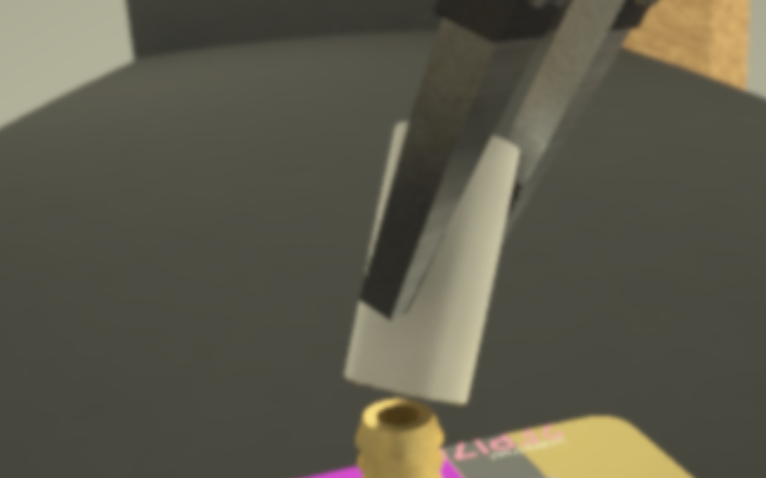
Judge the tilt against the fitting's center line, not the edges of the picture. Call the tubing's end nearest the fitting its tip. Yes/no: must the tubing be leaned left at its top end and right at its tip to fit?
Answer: yes

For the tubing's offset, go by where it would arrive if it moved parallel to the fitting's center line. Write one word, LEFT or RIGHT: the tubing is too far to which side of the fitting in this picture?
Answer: RIGHT

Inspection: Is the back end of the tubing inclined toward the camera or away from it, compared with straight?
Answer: The back end is inclined 22° away from the camera.

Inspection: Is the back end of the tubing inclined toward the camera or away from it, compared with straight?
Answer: The back end is inclined 22° away from the camera.
